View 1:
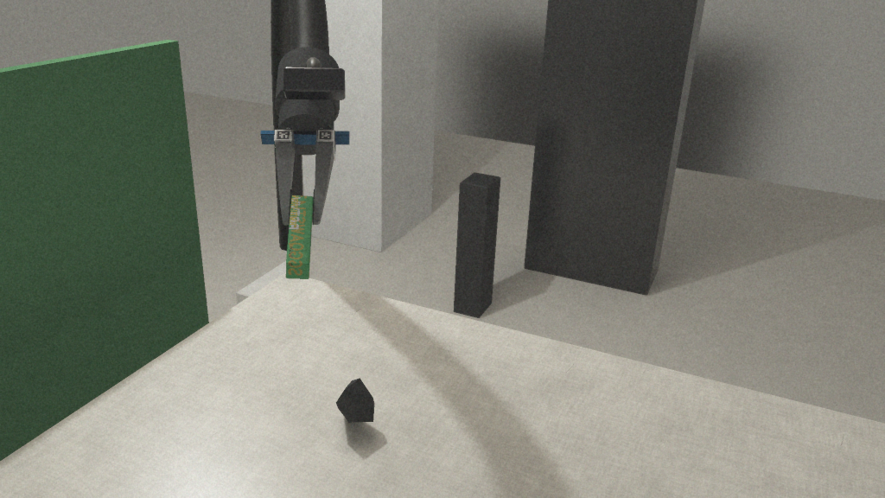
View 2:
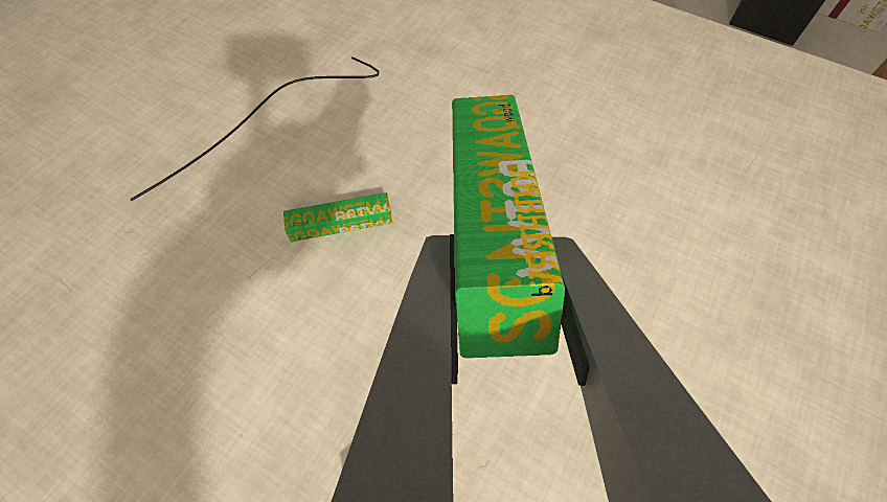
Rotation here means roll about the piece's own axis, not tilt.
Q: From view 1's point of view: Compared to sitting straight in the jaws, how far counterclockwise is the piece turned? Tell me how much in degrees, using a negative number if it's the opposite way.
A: -4.6
